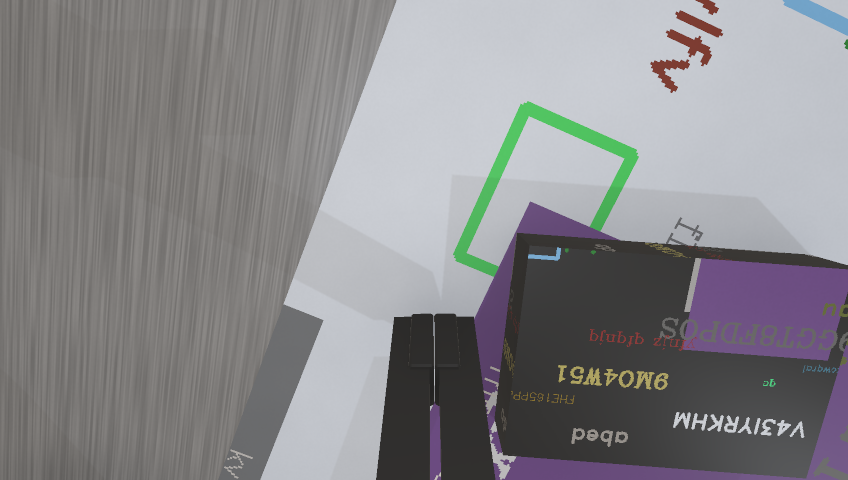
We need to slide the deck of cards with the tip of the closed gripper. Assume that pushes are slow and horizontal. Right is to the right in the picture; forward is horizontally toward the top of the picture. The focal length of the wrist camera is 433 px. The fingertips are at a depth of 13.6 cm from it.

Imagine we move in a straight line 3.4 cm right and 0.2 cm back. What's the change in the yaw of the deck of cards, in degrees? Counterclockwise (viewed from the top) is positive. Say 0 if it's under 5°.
0

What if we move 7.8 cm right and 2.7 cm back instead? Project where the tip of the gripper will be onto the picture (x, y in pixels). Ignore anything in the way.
(673, 413)
